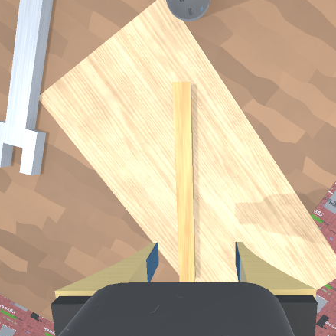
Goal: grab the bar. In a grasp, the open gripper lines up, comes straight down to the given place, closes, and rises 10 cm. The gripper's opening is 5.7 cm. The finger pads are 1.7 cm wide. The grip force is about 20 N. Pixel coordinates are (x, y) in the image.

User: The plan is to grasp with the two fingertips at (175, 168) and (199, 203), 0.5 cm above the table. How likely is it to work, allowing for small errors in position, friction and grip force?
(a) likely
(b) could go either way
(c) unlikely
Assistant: c
